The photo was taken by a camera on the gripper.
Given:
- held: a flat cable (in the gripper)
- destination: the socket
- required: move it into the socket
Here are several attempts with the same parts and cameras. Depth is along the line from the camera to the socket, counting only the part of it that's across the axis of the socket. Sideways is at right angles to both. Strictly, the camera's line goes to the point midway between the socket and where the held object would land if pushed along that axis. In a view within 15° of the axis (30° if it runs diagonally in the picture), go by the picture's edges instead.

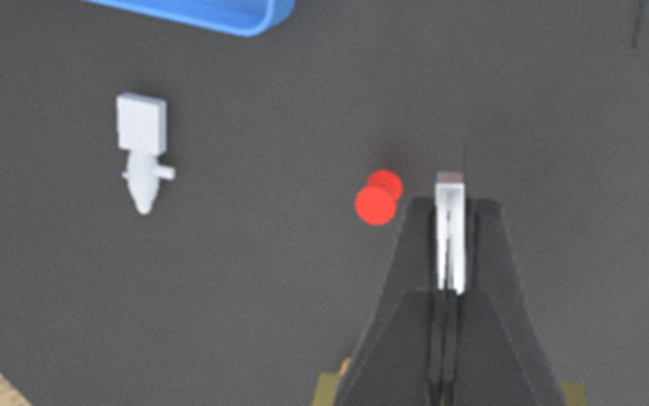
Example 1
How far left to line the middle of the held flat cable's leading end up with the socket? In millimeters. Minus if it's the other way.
0.0
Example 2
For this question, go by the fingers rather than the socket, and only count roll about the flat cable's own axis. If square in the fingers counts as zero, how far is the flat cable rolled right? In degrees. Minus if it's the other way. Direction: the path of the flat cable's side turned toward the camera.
0.0
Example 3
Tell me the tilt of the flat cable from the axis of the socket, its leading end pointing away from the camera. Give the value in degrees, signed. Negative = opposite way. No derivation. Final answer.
0.0
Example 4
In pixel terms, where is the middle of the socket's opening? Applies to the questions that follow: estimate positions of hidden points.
(450, 243)

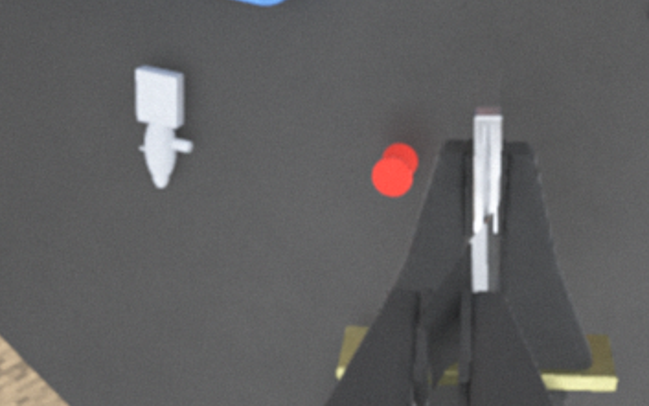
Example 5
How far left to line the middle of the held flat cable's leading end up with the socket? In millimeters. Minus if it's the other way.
1.3
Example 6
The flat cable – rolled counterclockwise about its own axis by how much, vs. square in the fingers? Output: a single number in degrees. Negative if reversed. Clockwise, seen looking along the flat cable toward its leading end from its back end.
2.0
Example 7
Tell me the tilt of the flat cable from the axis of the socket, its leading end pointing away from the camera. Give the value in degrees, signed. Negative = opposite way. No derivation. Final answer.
-7.4
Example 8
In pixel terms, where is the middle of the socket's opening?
(487, 179)

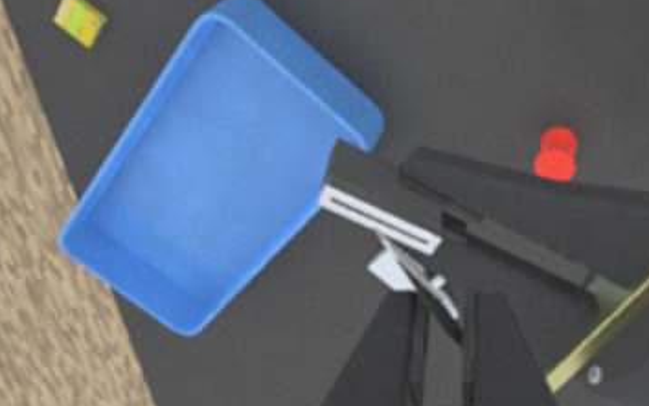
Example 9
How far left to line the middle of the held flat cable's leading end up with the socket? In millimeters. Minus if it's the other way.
5.4
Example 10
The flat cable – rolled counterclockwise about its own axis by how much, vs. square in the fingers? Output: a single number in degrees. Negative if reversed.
23.3
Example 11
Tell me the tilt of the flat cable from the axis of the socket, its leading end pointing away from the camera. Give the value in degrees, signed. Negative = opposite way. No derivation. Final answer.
-8.1
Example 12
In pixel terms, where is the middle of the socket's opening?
(380, 222)

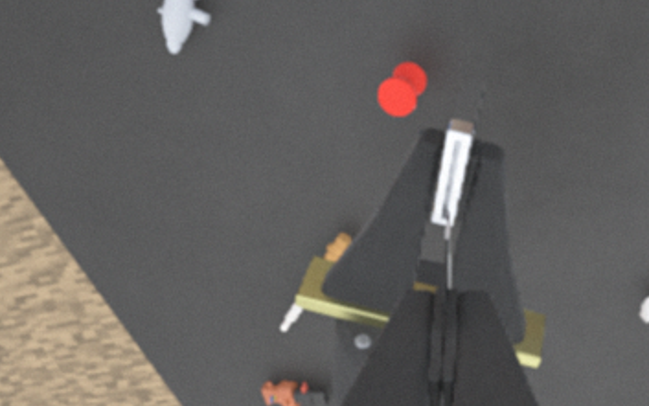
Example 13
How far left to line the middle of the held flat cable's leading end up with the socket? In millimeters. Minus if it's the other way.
4.6
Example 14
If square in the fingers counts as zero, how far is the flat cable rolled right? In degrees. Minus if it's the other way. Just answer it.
0.0
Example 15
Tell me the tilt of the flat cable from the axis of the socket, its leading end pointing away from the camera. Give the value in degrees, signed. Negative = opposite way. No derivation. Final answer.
10.1
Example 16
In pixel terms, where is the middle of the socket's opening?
(450, 182)

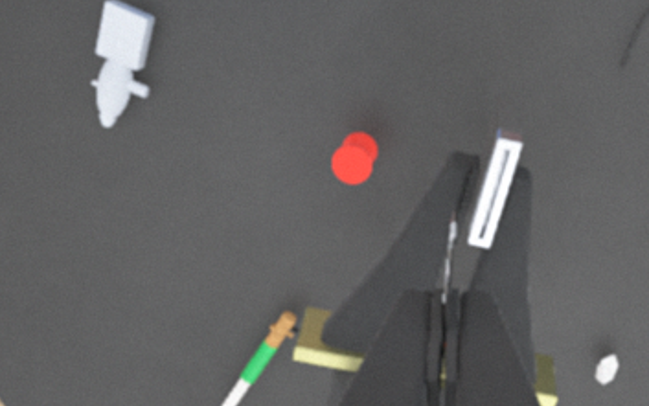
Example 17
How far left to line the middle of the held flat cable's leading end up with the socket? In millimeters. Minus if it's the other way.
-10.2
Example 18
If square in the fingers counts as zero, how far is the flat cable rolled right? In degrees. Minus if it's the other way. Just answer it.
5.7
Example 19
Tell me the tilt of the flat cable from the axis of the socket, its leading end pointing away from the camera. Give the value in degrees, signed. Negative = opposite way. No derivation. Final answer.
2.7
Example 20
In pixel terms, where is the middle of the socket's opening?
(493, 197)

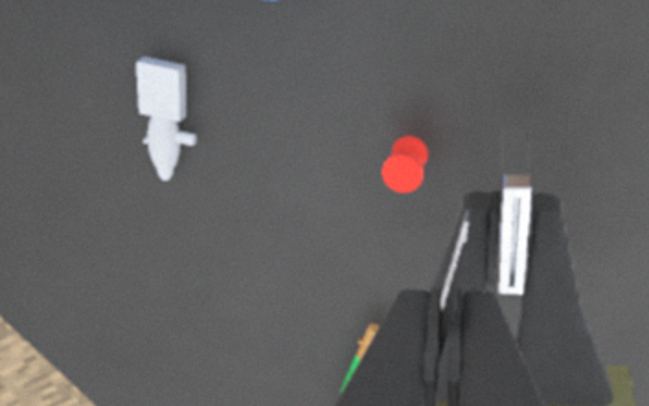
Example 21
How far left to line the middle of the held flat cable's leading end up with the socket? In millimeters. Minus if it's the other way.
-13.1
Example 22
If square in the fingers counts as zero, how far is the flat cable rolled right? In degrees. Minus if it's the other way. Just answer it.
12.7
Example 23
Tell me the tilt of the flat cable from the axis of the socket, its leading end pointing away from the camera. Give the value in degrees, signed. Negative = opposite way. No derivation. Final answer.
-1.1
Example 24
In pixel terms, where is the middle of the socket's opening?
(514, 245)

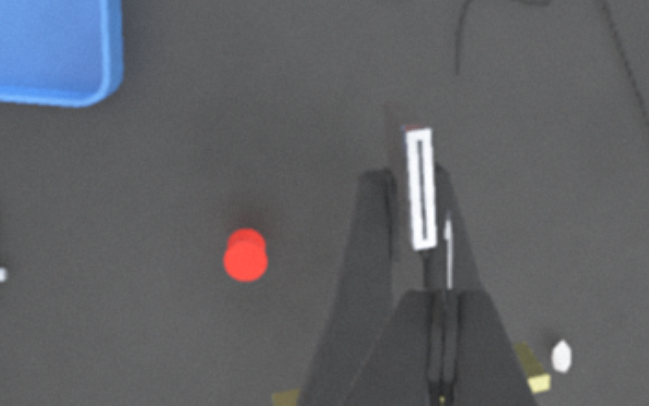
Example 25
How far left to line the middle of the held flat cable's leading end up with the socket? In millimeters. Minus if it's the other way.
-0.5
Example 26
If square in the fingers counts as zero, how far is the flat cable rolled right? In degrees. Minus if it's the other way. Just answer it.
0.0
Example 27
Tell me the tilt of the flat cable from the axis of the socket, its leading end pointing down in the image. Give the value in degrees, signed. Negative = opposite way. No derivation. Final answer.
-7.7
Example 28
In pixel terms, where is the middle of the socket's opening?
(422, 192)

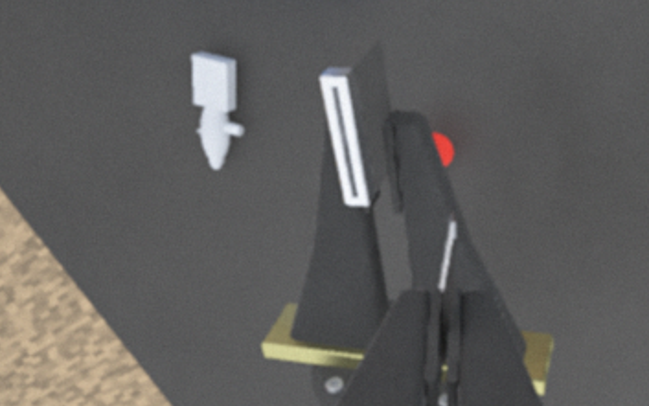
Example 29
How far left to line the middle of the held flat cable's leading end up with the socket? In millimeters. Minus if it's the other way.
30.8
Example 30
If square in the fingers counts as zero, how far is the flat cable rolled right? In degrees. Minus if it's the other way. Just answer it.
8.9
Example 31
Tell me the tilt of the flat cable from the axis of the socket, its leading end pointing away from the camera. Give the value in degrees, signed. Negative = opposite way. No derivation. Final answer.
8.7
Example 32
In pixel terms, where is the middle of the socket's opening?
(345, 145)
